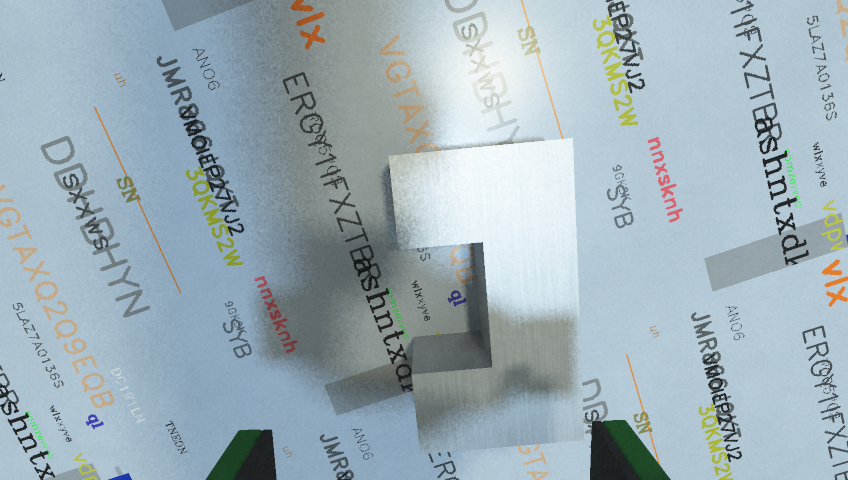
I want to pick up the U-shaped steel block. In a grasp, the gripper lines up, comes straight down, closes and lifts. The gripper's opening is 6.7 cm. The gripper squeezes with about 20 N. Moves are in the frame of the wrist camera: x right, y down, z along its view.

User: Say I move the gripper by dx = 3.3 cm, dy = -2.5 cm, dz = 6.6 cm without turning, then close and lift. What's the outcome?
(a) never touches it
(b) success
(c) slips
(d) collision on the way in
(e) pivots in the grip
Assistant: b

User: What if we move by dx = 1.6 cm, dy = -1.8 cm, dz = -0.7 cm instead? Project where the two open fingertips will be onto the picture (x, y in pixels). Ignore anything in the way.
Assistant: (346, 404) and (681, 395)

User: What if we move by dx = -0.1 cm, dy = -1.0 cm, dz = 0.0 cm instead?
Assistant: (272, 428) and (584, 420)
